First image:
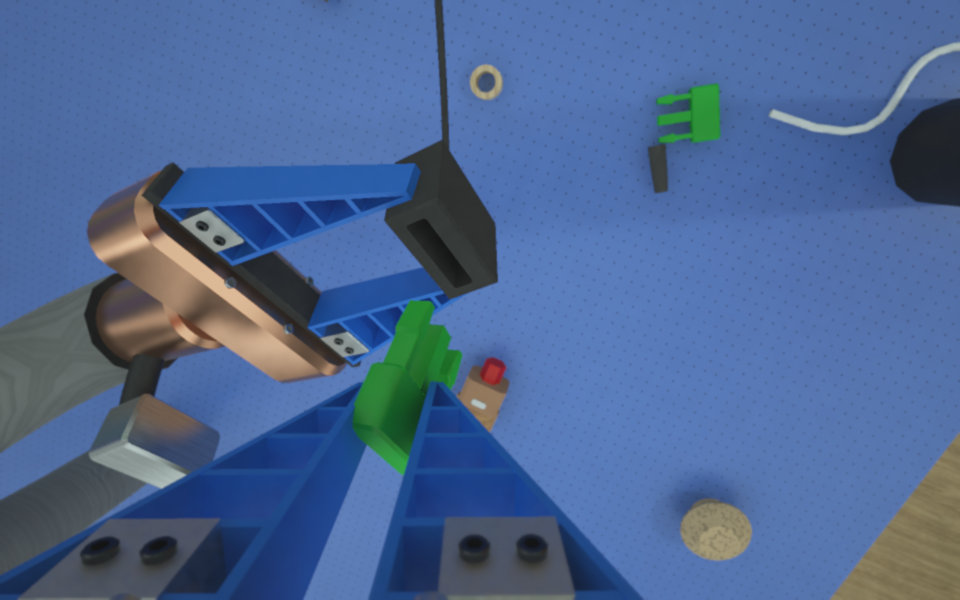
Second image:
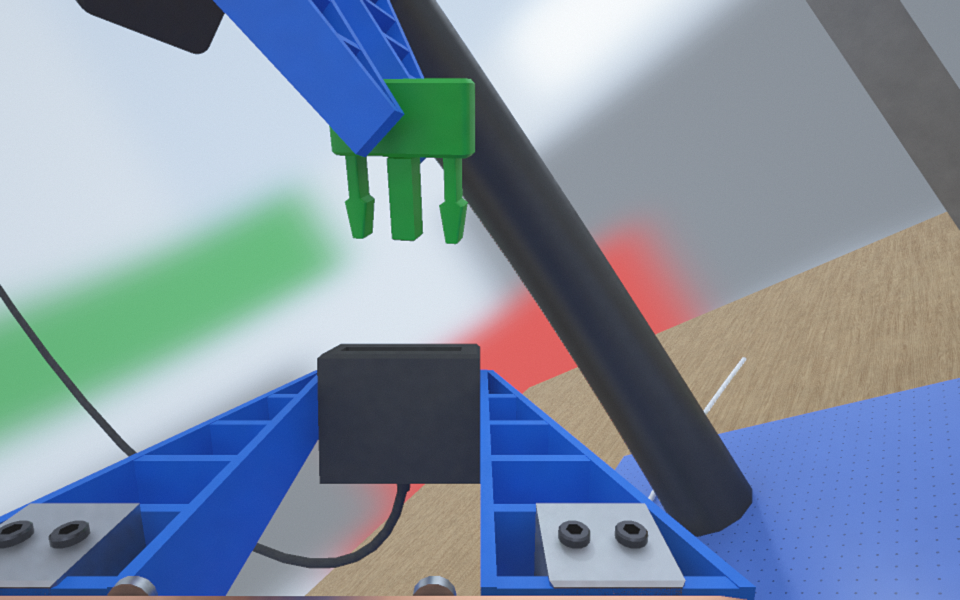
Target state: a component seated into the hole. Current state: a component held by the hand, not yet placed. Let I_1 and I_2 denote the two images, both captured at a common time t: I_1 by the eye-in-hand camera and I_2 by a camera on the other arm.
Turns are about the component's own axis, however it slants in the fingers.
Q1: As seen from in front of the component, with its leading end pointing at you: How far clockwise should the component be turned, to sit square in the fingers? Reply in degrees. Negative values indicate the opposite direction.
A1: -17
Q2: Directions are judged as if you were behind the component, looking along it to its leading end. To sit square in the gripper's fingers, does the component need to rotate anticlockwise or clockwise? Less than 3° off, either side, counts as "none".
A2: Clockwise
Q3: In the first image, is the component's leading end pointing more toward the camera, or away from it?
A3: Away
